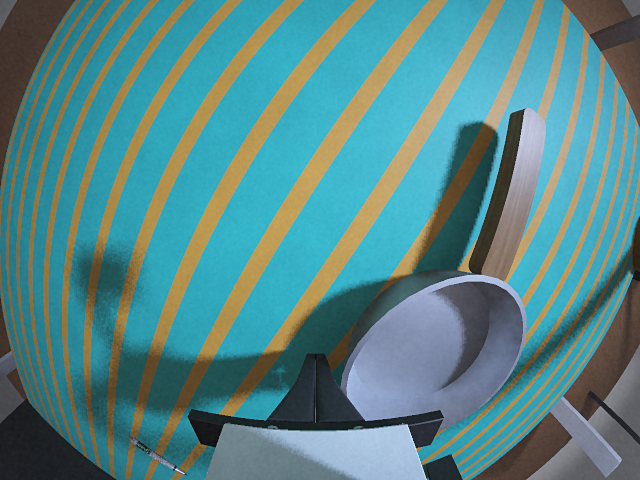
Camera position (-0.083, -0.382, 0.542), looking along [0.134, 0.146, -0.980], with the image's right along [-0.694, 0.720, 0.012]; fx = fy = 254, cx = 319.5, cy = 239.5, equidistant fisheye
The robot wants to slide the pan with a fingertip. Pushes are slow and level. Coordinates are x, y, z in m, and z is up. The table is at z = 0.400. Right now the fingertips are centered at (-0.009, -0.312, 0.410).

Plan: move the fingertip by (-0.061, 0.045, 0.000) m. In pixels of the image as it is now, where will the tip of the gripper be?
(430, 332)

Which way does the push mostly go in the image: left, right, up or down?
right

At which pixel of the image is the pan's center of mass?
(438, 342)

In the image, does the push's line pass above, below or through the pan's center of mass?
Above it

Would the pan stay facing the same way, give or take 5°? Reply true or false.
false
